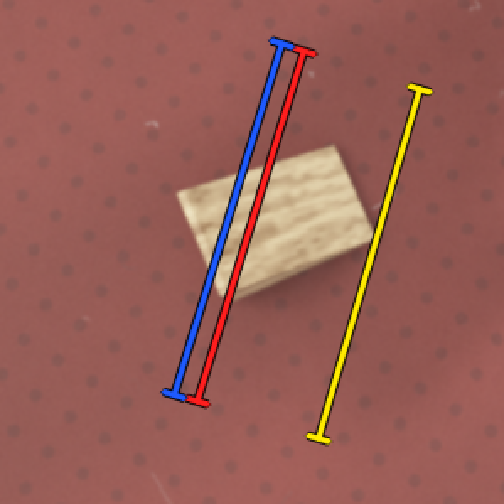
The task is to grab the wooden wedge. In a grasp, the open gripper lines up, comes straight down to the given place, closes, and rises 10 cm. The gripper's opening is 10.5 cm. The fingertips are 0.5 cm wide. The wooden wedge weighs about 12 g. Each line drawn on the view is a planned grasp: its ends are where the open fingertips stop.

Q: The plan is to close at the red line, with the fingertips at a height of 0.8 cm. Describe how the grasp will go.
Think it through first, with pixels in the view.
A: Open fingertips: [197, 401] and [303, 50]
Way in: clear.
The fingers overlap it by 1.7 cm from their tips.
Width at the pads: 4.0 cm
Once gripped, the pads press on it about 15° from head-on.
Weight: about 12 g
Center of mass: [262, 227], 0.7 cm horizontally from the middle of where it's gripped
The pads can hold that.
Answer: It's held firmly, and lifts cleanly.
